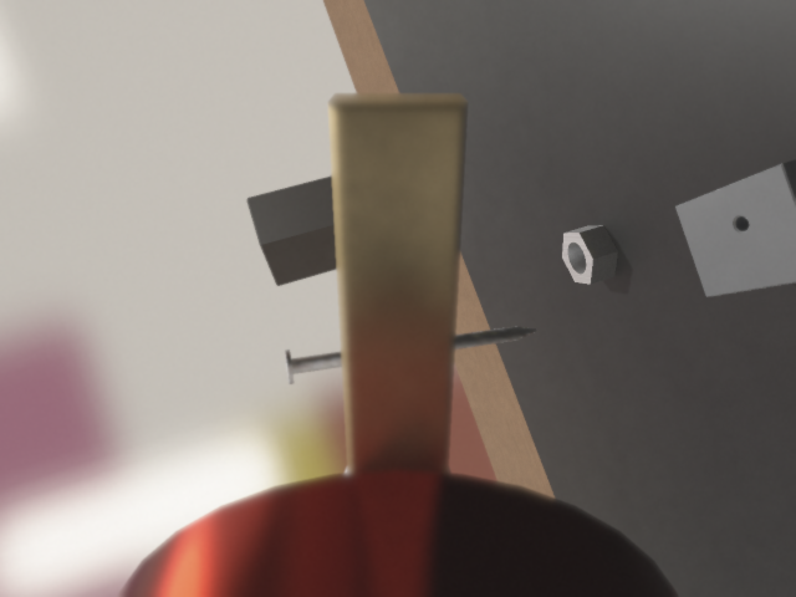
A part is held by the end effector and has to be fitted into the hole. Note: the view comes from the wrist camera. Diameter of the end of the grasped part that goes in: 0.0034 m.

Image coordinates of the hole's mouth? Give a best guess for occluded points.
(740, 224)
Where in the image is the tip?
(536, 330)
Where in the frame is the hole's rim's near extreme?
(747, 222)
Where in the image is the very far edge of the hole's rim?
(734, 226)
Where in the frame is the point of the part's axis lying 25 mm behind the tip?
(438, 344)
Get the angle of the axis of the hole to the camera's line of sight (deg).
44
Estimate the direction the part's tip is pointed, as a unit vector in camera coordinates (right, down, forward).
[0.96, -0.12, 0.24]
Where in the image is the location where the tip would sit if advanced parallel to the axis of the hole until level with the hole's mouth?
(754, 256)
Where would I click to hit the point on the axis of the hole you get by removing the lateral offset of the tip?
(522, 293)
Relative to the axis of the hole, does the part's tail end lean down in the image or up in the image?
Up
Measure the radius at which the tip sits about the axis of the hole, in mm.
9.5
